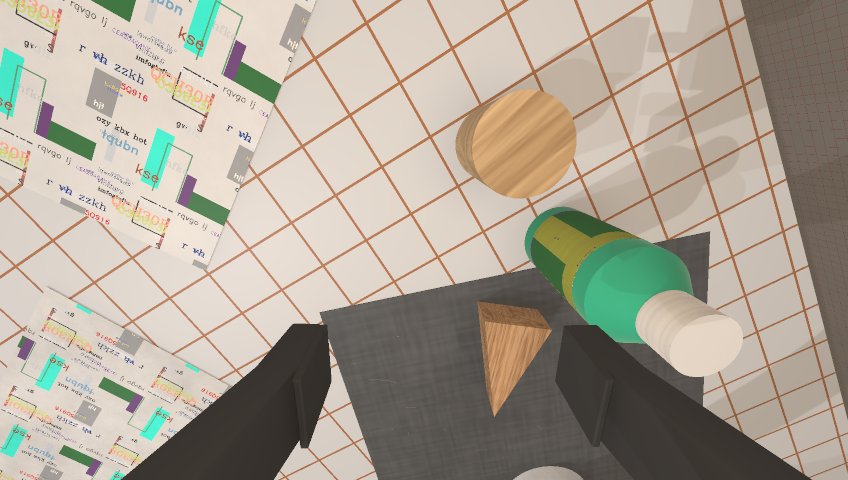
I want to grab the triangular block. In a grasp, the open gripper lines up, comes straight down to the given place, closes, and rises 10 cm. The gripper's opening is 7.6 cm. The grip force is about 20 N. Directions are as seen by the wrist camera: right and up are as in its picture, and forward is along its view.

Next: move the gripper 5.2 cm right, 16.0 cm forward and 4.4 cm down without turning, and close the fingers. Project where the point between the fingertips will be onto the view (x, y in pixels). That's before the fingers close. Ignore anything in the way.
(496, 339)

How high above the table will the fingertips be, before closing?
1.4 cm

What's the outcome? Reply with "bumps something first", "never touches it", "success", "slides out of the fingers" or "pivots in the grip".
success

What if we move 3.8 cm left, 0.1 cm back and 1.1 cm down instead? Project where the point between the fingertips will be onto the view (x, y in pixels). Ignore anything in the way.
(329, 388)

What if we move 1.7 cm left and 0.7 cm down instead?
(392, 373)
